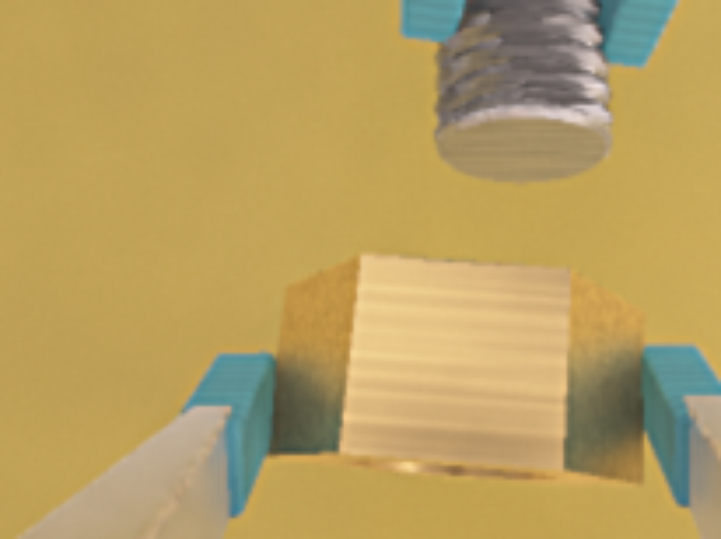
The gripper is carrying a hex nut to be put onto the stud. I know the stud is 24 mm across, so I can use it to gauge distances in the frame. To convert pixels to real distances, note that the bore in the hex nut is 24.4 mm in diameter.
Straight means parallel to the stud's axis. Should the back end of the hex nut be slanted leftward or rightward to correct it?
It should be slanted rightward.

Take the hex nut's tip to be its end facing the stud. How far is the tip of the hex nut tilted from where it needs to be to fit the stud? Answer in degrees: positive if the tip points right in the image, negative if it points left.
+4.3°

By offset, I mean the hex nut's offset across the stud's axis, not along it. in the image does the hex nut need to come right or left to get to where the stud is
right

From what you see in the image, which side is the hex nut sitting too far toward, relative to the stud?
The left

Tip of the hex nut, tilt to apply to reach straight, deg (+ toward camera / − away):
-3.6°

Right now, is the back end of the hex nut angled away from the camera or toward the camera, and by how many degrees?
Away from the camera, 3.6 degrees

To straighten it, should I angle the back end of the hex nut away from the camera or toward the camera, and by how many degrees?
Toward the camera, 3.6 degrees
